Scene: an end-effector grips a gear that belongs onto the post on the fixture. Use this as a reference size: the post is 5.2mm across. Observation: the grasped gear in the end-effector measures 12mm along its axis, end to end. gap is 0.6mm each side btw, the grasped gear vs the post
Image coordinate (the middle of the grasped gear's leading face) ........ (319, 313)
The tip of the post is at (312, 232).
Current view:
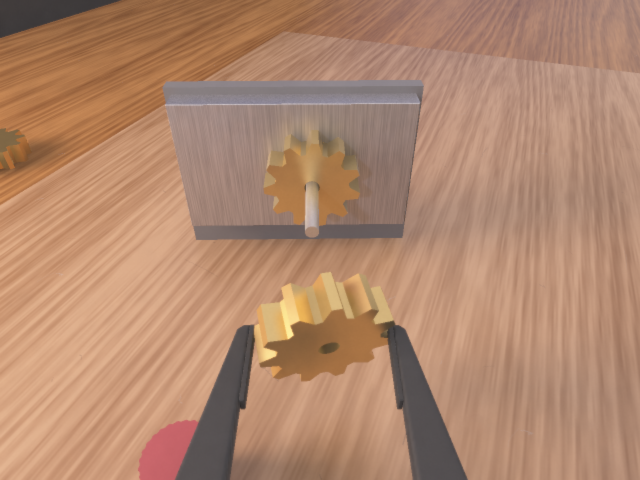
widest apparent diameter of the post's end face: 14 px
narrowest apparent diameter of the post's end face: 11 px
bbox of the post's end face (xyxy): [304, 226, 319, 237]
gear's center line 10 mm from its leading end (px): (327, 342)
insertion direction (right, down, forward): [-0.01, -0.63, 0.77]
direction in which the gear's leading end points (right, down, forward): [-0.24, -0.74, 0.63]
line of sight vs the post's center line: 38 degrees
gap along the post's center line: 38.3 mm
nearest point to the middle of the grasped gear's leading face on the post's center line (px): (311, 311)
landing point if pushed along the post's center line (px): (318, 234)
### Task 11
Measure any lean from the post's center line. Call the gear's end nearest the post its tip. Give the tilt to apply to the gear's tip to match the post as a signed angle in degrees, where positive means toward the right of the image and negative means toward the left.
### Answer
+13°
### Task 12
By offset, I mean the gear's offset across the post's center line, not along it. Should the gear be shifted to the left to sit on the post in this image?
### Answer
Yes
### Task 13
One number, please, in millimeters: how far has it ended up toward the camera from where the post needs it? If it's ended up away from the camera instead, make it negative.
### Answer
-1.0 mm
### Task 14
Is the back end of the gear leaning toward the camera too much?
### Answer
No
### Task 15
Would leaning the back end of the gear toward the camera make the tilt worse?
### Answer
No
